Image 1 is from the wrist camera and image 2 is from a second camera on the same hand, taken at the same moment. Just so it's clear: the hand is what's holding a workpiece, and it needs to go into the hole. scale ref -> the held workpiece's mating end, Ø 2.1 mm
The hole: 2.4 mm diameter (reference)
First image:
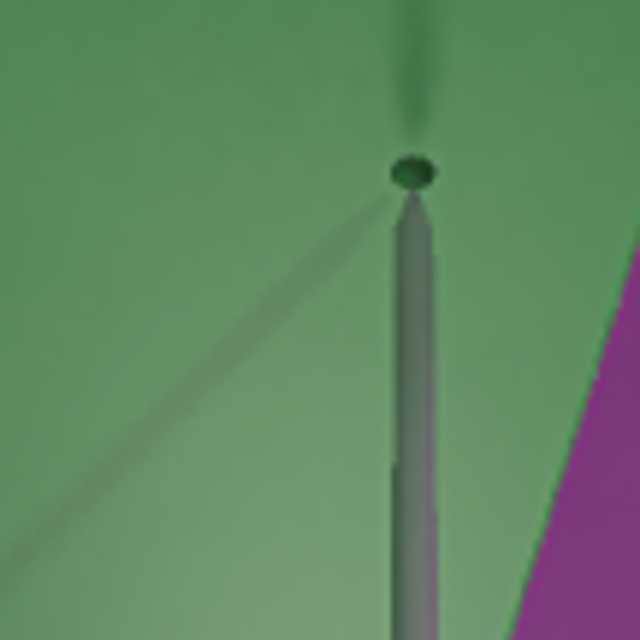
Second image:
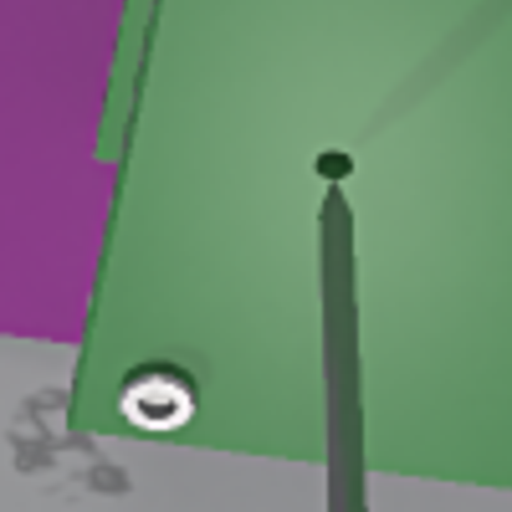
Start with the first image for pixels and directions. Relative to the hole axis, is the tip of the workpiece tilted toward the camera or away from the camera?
toward
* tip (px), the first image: (413, 189)
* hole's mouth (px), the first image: (413, 172)
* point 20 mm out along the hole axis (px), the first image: (421, 460)
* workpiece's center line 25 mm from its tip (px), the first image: (414, 585)
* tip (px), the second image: (334, 181)
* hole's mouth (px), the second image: (333, 165)
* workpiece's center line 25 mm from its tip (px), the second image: (347, 494)
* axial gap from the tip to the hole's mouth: 1.3 mm
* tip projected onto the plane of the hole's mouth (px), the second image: (333, 166)
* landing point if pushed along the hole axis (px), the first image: (413, 172)
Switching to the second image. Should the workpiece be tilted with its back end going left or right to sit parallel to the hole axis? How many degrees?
left, 1.1 degrees
